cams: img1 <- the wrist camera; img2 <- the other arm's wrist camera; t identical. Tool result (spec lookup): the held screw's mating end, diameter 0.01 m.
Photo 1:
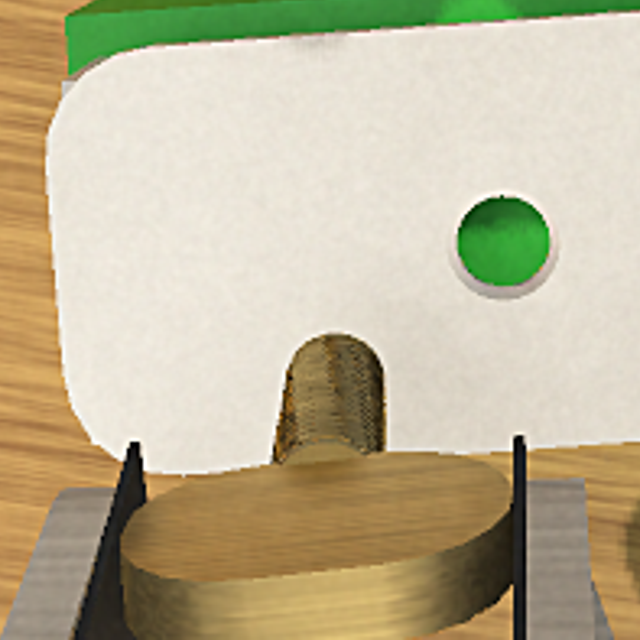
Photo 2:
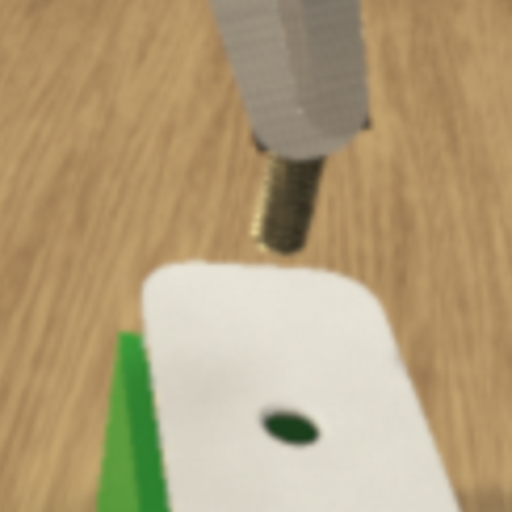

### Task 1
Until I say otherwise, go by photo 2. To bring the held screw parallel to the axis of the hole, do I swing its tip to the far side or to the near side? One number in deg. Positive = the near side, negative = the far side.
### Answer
4

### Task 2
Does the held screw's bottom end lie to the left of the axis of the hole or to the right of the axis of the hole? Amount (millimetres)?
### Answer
Left, 10 mm

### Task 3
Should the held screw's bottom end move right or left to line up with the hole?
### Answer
Right

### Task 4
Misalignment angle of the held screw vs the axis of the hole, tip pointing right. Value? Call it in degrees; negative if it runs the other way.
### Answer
-1

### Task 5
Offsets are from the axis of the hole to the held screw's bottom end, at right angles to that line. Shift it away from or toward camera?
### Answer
Toward

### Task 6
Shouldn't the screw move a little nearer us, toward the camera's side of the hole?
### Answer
Yes
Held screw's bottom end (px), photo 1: (335, 380)
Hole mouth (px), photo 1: (503, 244)
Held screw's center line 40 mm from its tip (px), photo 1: (320, 560)
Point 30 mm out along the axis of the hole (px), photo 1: (498, 327)
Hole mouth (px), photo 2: (293, 423)
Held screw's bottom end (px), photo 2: (278, 240)
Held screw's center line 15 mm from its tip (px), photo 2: (294, 169)
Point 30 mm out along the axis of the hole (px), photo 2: (327, 282)
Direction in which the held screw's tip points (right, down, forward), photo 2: [-0.12, 0.74, 0.66]
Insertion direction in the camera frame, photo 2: [-0.12, 0.79, 0.60]
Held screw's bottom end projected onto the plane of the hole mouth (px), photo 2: (253, 365)
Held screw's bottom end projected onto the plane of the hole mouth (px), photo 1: (361, 297)

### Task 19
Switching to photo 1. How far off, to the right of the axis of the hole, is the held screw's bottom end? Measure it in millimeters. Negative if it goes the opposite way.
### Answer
-15

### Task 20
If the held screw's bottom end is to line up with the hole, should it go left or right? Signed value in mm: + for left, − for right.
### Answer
-15
